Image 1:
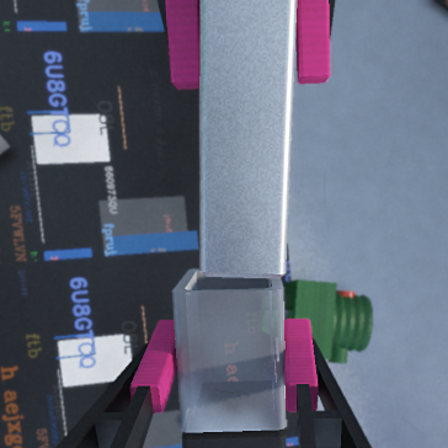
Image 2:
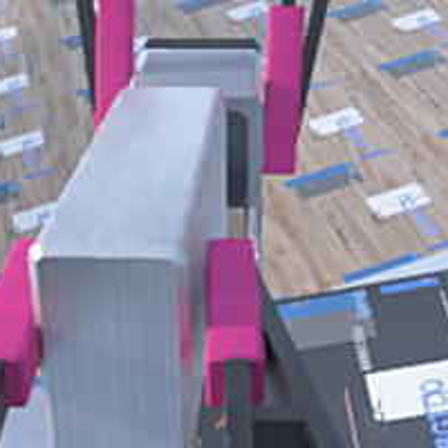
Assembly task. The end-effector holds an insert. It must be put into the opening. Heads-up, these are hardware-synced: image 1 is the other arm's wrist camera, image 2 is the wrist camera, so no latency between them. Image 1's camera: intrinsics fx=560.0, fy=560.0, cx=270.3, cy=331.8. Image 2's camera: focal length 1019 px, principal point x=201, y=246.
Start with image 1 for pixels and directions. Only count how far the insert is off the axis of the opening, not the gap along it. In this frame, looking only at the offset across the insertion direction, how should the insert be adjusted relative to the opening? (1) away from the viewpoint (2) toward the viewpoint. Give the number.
1
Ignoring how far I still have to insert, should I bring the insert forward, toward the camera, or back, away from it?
I should bring it back.
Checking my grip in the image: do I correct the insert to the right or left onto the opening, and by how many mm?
Left, 3.2 mm
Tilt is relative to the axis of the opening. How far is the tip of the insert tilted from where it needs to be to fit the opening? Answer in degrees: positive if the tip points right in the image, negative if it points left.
-3.2°
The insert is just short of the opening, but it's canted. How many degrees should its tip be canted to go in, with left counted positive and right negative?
-3.2°
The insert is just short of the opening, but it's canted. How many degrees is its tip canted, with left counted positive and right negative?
+3.2°
